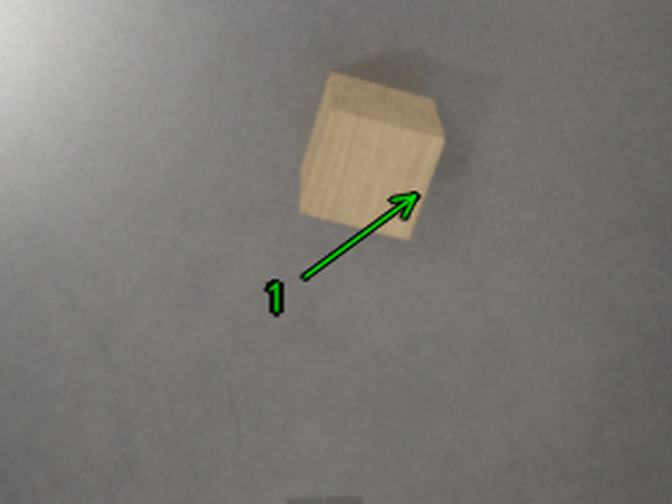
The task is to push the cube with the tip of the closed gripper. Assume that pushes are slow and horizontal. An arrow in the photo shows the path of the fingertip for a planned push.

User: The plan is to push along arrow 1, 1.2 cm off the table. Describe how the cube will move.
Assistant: It slides, and turns counterclockwise by about 35° (seen from above).
